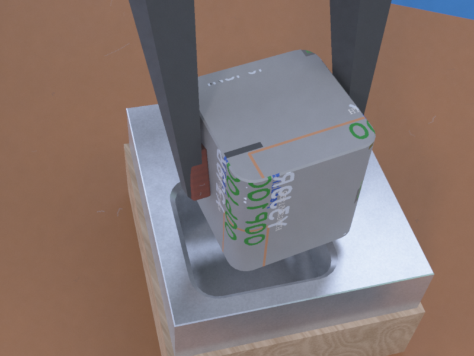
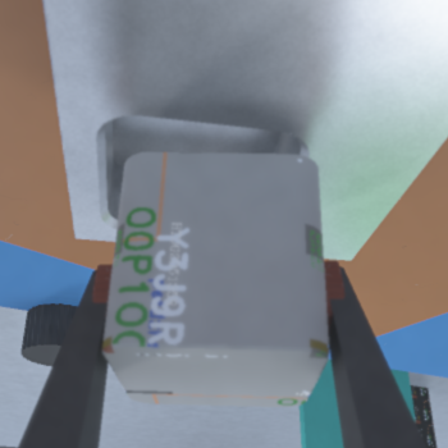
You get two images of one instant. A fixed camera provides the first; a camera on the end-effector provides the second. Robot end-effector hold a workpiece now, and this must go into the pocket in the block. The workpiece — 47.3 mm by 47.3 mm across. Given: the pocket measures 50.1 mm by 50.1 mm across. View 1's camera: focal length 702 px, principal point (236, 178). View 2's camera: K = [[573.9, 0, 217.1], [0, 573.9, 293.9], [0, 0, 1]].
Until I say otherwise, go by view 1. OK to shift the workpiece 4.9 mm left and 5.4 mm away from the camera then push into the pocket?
No. That move goes the wrong way. Turn the workpiece 9.4 deg clockwise, as seen from its back end. Shift the workpiece 4.9 mm left and 5.4 mm towards the camera. Then slide it straight in.
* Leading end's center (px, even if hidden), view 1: (268, 203)
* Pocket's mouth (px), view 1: (251, 225)
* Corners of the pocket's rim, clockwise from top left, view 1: (171, 184), (295, 164), (338, 270), (199, 297)
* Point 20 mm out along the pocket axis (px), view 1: (256, 192)
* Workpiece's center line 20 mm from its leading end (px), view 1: (272, 168)
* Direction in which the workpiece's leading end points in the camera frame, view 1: [-0.03, 0.63, 0.77]
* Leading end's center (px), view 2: (221, 207)
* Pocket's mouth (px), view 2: (196, 189)
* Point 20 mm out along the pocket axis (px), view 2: (195, 252)
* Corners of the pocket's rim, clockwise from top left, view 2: (103, 117), (309, 140), (263, 240), (107, 227)
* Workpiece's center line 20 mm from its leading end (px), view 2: (219, 273)
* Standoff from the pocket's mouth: 7.5 mm
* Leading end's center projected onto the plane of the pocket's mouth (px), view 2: (221, 185)
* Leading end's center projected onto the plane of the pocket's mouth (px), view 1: (266, 216)
